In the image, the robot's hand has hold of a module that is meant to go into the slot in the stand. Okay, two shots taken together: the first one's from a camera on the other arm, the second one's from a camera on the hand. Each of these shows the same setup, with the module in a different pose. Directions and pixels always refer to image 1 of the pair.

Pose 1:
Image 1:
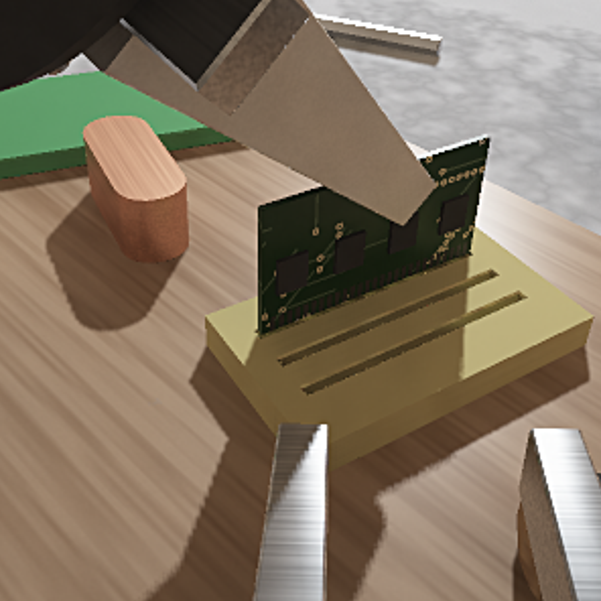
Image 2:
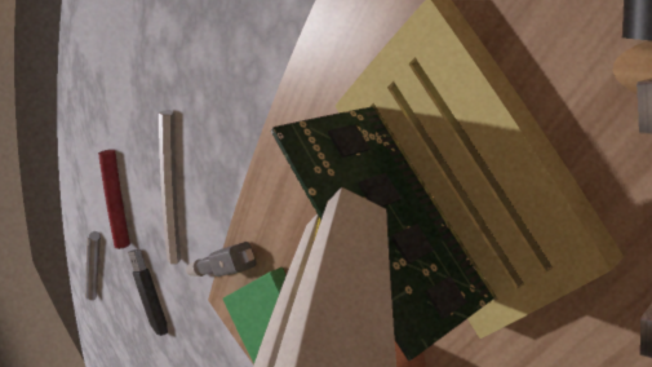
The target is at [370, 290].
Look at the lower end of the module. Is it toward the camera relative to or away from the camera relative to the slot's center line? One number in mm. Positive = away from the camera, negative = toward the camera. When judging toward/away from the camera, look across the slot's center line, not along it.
0.0
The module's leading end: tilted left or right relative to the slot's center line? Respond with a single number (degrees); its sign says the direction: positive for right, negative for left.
0
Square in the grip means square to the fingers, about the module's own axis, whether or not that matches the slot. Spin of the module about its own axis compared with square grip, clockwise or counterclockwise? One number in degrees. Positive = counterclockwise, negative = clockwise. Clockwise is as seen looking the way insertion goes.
0
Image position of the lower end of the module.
[370, 289]

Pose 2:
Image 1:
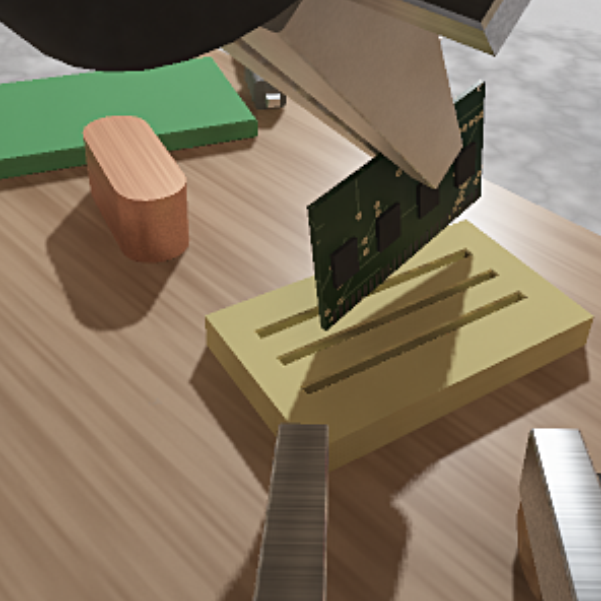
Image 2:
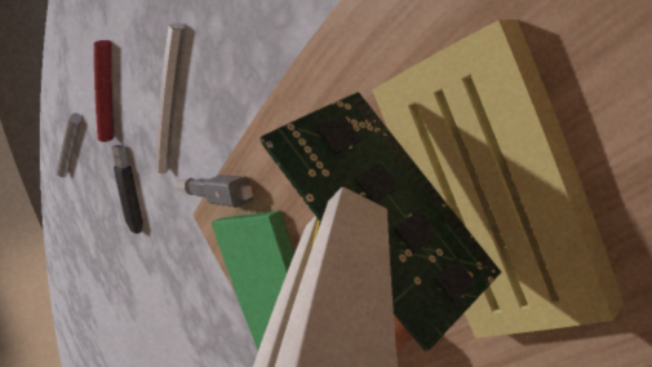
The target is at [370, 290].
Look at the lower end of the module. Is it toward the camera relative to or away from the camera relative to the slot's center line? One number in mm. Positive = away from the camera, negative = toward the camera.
5.9
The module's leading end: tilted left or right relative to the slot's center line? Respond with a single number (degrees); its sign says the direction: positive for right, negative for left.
7
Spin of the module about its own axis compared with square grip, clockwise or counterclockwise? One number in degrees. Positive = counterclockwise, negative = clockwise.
0
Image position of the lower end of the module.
[407, 258]

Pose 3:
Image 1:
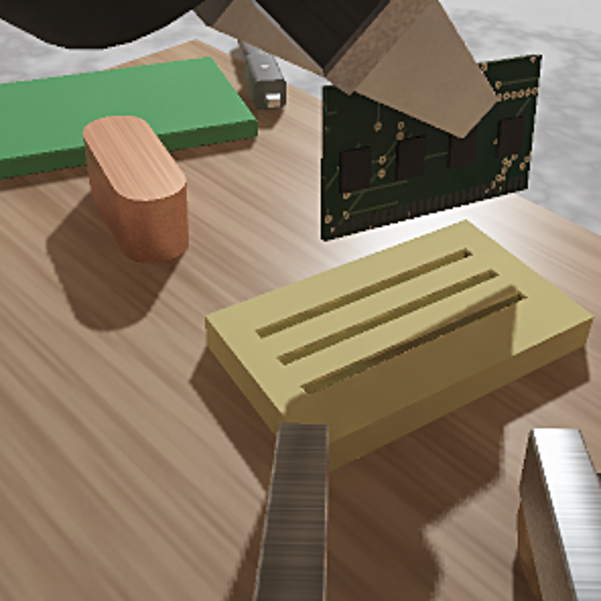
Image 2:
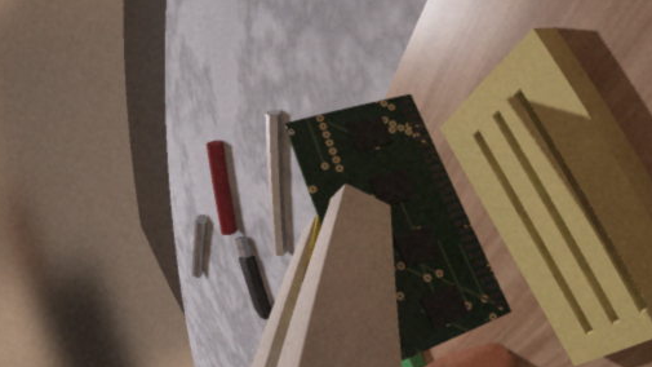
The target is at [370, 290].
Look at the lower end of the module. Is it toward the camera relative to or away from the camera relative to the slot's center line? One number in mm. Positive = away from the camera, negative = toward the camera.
8.6
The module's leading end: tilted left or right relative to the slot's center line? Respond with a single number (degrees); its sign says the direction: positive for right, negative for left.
4
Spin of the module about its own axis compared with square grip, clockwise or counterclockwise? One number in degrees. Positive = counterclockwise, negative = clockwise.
-2
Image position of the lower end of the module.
[431, 212]

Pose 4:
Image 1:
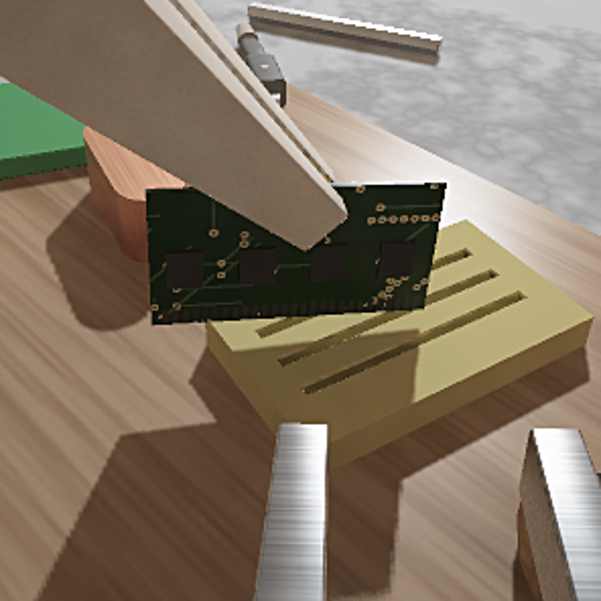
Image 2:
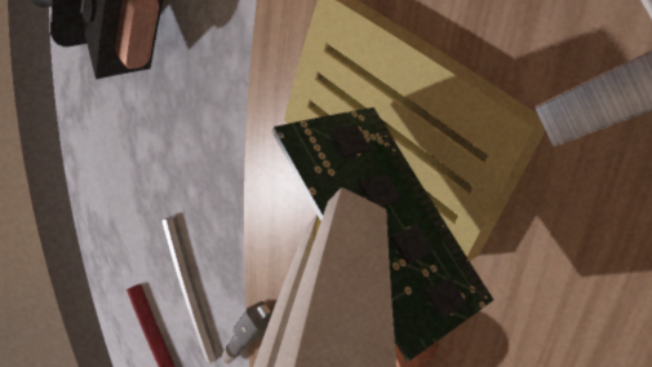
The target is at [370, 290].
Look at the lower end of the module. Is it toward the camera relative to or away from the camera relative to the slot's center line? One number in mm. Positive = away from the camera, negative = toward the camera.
-14.6
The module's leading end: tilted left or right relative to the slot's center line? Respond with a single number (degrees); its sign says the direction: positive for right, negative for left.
-2
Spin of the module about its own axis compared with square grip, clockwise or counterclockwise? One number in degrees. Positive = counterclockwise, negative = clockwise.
0
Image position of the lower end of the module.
[291, 315]
